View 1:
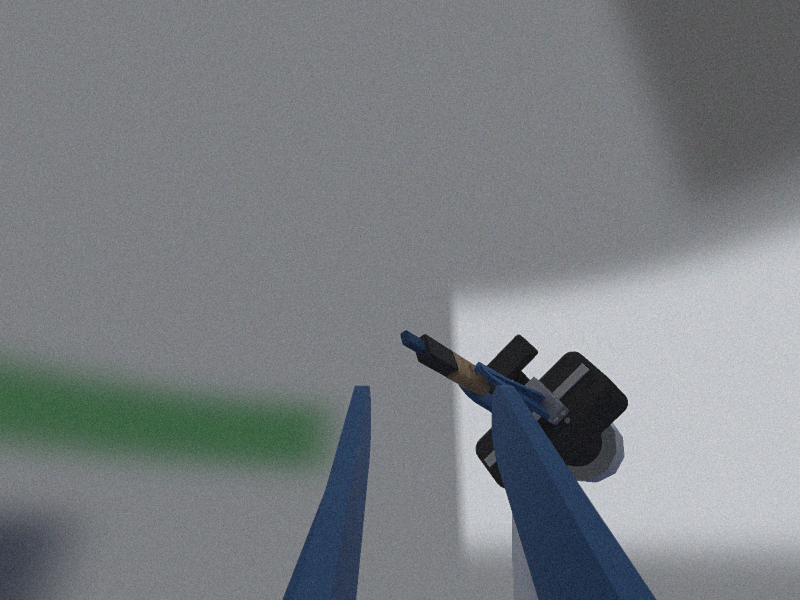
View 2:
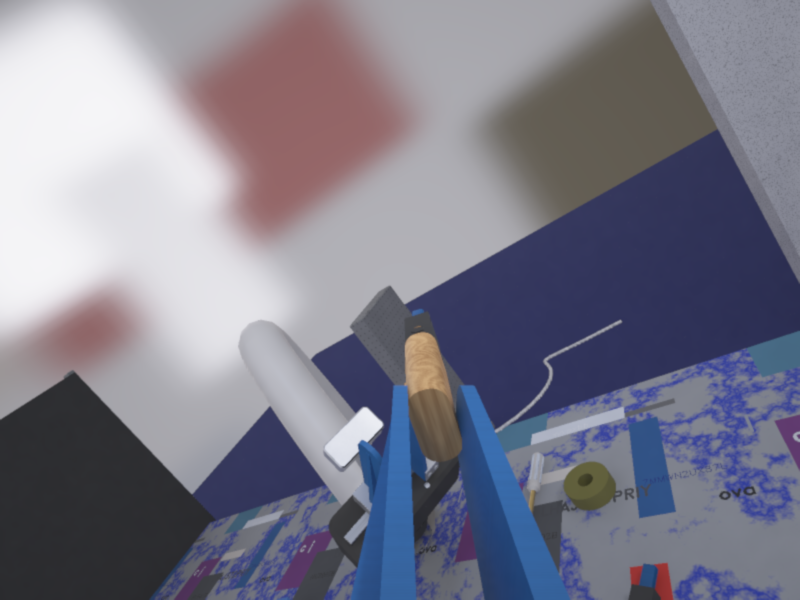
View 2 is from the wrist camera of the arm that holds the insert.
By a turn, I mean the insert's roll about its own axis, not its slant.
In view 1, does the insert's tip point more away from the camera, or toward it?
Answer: toward
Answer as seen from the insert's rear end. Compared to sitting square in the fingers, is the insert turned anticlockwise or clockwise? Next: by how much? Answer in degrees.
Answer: 18° anticlockwise
